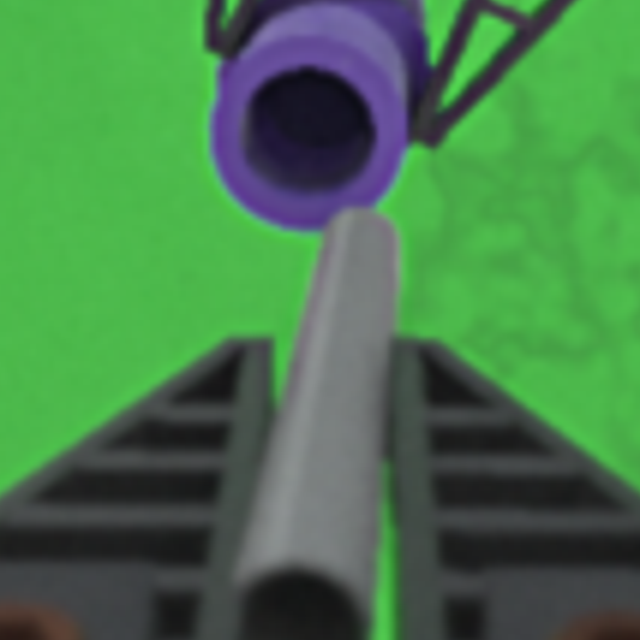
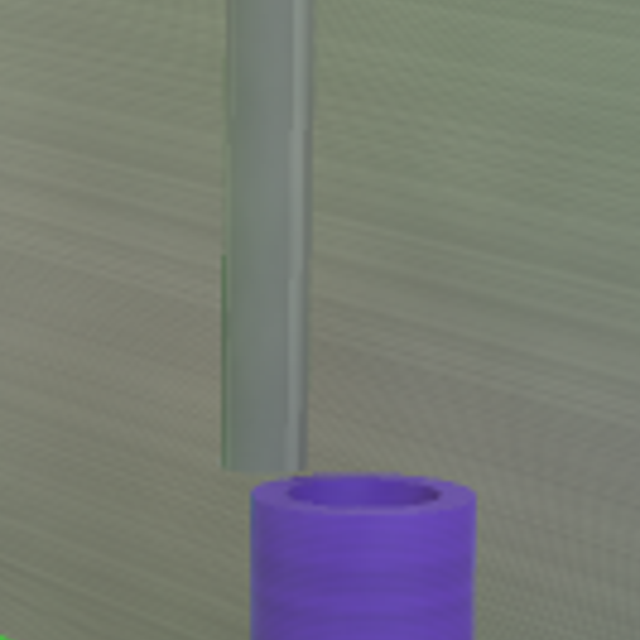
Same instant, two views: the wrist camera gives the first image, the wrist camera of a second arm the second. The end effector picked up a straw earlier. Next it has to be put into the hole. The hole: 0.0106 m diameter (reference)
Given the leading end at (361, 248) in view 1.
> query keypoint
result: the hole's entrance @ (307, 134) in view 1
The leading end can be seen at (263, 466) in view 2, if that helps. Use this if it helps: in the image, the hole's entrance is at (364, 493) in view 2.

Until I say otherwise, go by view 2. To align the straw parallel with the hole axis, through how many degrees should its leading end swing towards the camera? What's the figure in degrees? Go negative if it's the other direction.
-1
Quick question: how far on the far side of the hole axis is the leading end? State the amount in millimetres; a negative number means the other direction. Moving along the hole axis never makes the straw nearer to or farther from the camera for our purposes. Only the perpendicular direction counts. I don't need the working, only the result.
+7
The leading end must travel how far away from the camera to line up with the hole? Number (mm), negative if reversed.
-7
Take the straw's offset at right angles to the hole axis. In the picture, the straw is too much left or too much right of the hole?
Too much left
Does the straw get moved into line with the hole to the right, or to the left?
right
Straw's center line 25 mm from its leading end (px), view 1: (349, 319)
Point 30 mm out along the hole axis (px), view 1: (287, 195)
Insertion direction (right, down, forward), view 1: [0.04, 0.02, 1.00]
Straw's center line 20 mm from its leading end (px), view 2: (268, 186)
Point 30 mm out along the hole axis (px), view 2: (369, 48)
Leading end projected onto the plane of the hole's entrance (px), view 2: (263, 475)
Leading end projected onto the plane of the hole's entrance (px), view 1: (361, 246)
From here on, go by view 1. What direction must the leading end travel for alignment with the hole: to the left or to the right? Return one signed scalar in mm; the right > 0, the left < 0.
-4
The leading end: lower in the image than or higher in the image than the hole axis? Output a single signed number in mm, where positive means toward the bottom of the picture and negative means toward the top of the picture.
+9
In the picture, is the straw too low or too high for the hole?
It's too low in the picture.
